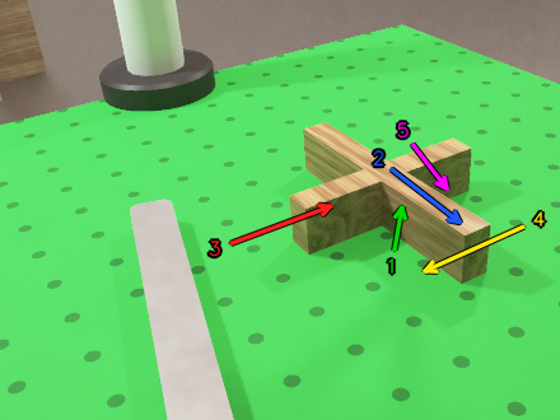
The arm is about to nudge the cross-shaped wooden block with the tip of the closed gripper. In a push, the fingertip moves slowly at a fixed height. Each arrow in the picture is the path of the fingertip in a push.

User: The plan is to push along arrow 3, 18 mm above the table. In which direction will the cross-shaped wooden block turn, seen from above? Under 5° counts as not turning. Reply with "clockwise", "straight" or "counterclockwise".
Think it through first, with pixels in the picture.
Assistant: The push goes from [231, 243] to [330, 206].
In the picture, it goes mostly right.
The center of mass is at [385, 193]. Projected to the push's height, it's at [385, 187].
The push's line passes through the center of mass.
Pushing right, through the center of mass, slides it with almost no turn.
Answer: straight
